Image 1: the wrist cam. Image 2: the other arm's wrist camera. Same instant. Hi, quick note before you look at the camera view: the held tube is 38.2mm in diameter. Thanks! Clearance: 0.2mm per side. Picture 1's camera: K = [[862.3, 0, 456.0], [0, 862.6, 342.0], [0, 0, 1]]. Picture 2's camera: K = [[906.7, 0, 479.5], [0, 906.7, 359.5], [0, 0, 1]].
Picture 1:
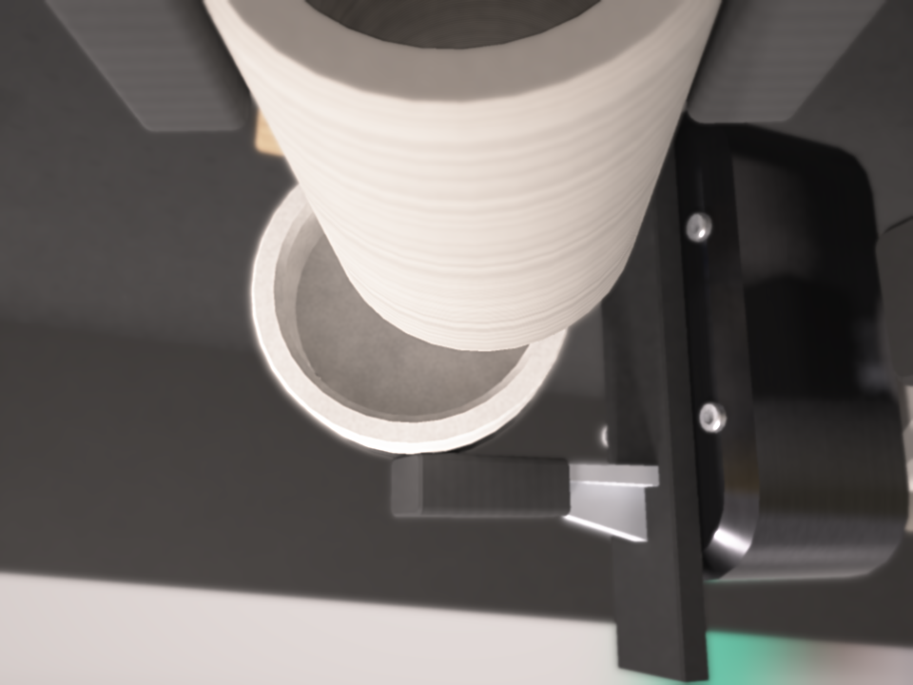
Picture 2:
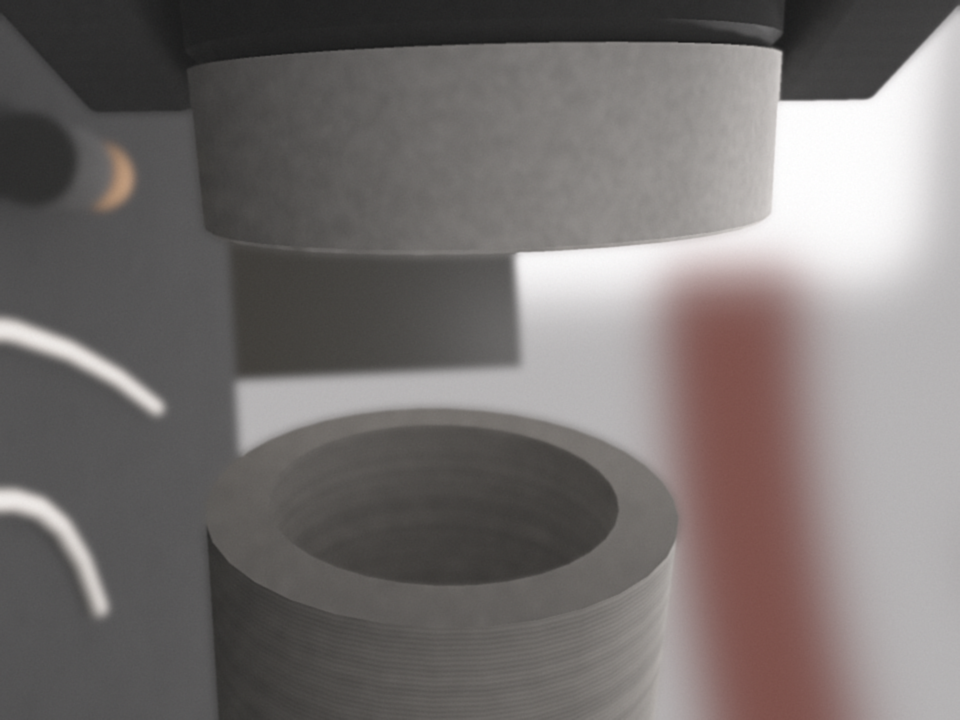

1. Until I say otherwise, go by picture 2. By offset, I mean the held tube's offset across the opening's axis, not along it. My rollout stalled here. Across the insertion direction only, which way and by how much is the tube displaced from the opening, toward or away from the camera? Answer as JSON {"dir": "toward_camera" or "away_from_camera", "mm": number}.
{"dir": "toward_camera", "mm": 10}

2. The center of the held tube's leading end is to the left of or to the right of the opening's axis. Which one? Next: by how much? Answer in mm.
4 mm left

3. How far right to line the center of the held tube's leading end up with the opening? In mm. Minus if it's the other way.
4

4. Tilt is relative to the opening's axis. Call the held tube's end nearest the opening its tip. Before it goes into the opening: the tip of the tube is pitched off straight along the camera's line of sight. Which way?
Toward the lens

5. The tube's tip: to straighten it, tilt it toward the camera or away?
Away, by 3°.
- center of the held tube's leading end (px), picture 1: (483, 202)
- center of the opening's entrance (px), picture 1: (412, 284)
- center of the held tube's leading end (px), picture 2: (445, 490)
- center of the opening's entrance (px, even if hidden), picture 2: (487, 215)
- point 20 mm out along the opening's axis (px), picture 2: (492, 432)
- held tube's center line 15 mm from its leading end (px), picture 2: (440, 644)
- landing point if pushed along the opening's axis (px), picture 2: (434, 230)
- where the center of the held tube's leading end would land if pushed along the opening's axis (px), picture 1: (479, 256)

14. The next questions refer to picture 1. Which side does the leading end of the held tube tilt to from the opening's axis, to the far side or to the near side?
near side

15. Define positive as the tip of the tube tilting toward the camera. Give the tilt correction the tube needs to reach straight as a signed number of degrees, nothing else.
-4
